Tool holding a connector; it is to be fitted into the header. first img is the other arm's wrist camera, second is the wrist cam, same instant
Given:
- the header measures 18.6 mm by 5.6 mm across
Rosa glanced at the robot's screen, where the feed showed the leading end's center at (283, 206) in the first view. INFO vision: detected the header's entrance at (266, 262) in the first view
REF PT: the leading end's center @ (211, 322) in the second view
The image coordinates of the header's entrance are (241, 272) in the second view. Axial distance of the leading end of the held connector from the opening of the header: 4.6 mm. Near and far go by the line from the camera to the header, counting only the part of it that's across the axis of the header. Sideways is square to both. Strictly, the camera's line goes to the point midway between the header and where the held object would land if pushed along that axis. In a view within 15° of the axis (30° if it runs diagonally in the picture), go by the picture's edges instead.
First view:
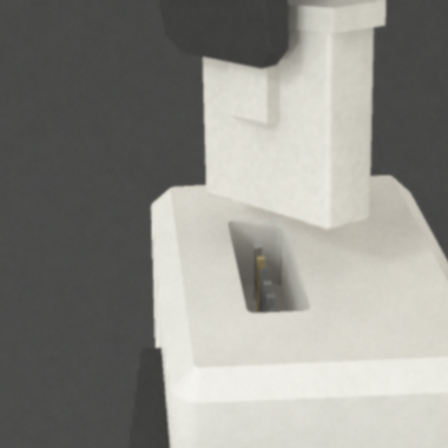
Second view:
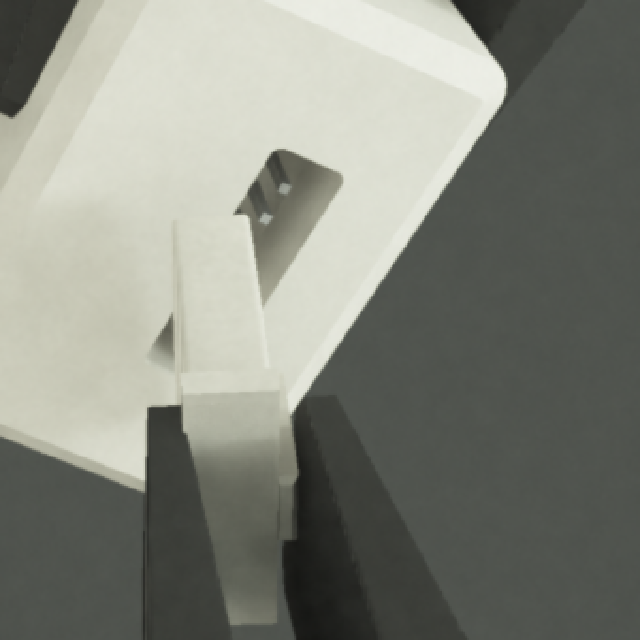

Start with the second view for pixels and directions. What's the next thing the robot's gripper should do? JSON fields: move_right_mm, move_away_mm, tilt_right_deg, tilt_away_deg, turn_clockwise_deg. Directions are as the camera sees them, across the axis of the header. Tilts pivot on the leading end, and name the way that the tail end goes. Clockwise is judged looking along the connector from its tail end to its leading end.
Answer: {"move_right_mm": 3.0, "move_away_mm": -0.4, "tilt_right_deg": 7, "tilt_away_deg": -8, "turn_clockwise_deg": 31}
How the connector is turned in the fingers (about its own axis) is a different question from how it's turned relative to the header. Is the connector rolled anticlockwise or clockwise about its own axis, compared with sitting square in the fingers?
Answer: Anticlockwise
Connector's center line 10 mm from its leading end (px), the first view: (282, 99)
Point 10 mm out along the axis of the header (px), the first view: (268, 163)
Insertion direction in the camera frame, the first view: [0.08, 0.85, 0.52]
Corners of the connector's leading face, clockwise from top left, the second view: (170, 216), (249, 211), (248, 420), (176, 423)
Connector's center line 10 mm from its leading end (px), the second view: (221, 419)
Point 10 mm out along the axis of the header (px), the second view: (266, 343)
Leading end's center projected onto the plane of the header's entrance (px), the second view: (201, 291)
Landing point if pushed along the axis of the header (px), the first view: (282, 249)
